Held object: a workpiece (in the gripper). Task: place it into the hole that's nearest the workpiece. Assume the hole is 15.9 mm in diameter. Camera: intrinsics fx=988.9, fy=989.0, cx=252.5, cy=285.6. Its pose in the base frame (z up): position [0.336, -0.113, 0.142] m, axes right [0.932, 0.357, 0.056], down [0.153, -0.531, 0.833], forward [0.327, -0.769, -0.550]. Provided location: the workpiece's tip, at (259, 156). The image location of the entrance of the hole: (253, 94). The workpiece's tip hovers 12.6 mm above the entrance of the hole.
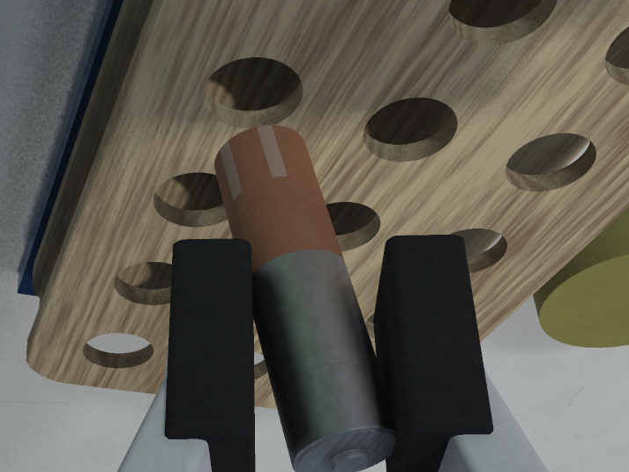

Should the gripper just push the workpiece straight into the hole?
Not yet. Tilt the workpiece's rear end 9 degrees to the left, pivoting on its leading end. Then push it straight in.

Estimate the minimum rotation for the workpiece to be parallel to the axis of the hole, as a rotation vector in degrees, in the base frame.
[3, -9, 0]

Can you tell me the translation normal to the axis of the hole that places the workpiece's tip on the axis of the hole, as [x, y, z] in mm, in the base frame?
[-0.4, 0.1, 0.0]

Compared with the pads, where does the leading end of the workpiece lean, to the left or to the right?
left

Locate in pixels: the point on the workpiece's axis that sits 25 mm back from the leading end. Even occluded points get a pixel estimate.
(299, 291)

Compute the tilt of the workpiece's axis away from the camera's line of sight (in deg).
51 degrees

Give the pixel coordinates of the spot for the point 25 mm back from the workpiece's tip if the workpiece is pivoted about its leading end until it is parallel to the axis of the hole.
(270, 294)
